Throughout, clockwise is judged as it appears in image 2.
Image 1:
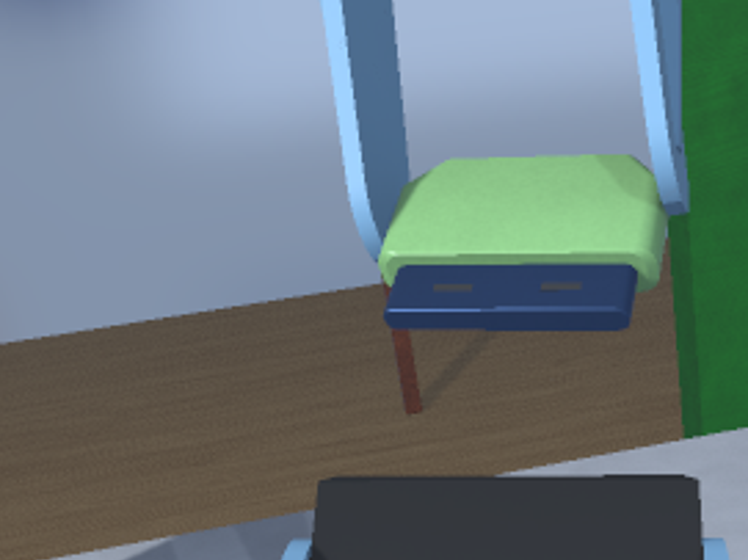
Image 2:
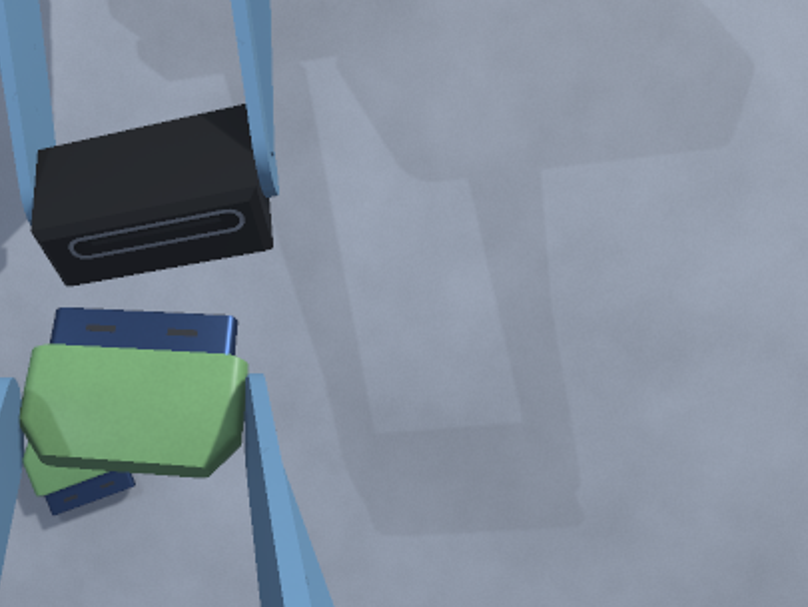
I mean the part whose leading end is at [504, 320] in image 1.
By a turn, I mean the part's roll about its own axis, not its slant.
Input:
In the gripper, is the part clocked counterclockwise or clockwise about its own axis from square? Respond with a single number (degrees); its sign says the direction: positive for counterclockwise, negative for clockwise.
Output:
+6
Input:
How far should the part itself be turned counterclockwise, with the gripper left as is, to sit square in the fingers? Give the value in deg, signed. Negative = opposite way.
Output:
-6
